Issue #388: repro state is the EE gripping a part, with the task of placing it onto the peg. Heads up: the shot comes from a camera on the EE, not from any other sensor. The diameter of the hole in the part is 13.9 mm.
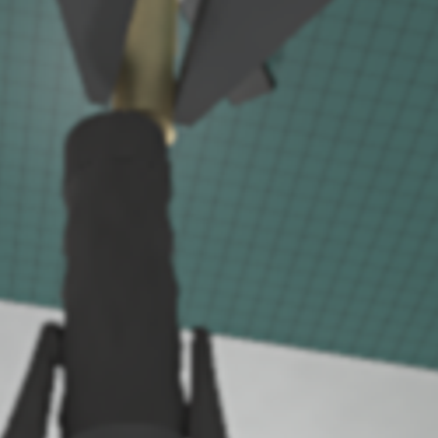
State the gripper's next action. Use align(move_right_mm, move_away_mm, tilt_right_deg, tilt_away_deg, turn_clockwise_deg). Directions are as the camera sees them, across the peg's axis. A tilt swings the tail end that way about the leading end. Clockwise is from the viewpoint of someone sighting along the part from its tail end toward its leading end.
align(4.6, -0.2, -6, -7, 0)
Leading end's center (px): (116, 146)
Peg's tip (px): (140, 133)
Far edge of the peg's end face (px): (137, 158)
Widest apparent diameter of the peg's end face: 65 px
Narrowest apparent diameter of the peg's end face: 50 px
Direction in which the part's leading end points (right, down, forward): [-0.06, -0.71, 0.70]
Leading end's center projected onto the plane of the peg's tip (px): (118, 132)
